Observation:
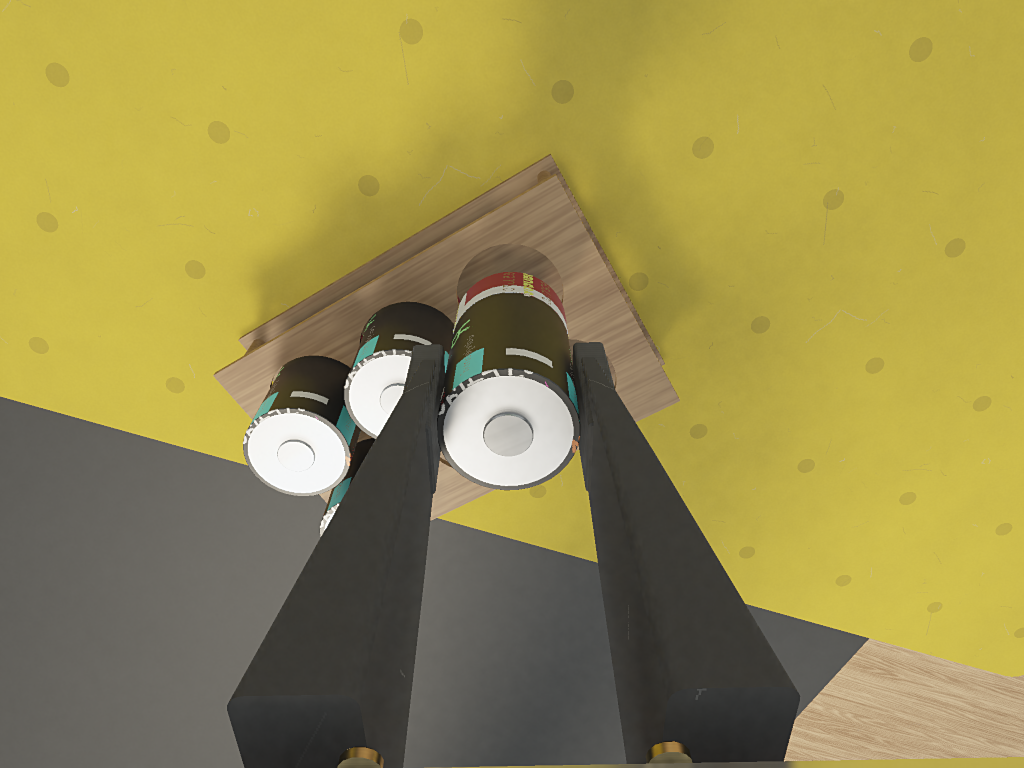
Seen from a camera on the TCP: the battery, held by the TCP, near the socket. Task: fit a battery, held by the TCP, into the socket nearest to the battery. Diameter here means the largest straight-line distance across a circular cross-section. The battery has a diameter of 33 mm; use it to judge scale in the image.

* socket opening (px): (510, 295)
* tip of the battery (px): (511, 323)
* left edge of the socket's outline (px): (456, 296)
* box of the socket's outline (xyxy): [456, 244, 563, 343]
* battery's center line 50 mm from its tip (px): (508, 408)
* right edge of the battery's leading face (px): (565, 322)
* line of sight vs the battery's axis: 24°
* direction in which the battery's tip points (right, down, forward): [0.01, -0.48, 0.88]
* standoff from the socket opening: 20.5 mm
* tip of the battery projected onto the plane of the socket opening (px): (510, 297)
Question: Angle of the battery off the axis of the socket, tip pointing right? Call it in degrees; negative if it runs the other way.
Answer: 1
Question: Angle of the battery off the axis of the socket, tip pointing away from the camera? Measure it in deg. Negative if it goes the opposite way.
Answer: 0
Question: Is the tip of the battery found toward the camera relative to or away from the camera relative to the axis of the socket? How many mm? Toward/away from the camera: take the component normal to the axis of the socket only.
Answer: away, 0.6 mm
